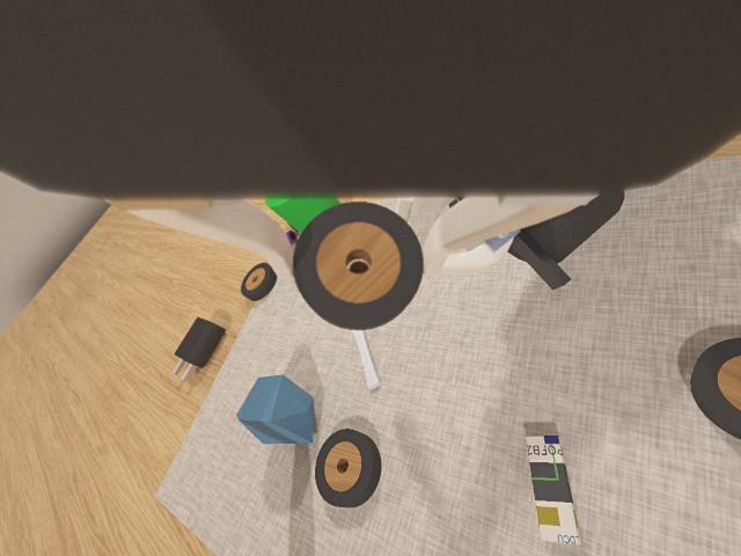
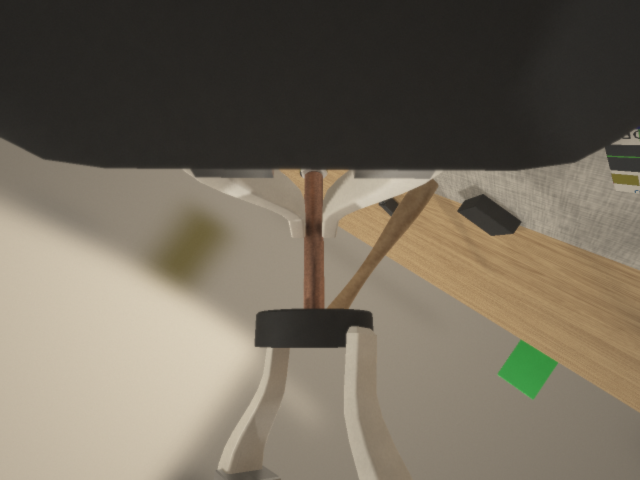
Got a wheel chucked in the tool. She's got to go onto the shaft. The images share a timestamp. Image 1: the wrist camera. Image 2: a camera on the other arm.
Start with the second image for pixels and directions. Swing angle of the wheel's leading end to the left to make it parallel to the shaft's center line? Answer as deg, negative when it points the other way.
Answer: 0

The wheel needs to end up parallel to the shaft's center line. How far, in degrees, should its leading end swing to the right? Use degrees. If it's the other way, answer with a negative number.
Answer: 0
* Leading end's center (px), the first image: (358,270)
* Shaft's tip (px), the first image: (358,270)
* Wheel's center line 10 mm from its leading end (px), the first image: (358,263)
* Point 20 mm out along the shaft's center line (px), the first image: (358,253)
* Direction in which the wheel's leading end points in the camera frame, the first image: [-0.03, 0.24, 0.97]
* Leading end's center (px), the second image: (314,312)
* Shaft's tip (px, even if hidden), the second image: (314,312)
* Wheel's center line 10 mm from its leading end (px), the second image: (314,340)
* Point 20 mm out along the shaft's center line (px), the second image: (314,369)
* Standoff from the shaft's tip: 0.3 mm
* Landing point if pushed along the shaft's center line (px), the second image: (314,312)
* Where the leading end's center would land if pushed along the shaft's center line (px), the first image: (358,270)
